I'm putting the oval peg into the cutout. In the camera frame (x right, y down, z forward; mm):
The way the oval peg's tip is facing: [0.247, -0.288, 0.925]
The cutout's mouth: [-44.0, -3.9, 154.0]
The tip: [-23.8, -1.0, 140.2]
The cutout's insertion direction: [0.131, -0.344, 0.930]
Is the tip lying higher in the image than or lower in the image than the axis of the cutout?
higher
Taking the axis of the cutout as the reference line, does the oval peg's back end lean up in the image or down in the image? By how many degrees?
up, 3°
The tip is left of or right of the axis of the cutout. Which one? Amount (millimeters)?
right, 21.8 mm
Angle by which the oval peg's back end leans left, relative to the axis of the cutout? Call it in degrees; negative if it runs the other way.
7
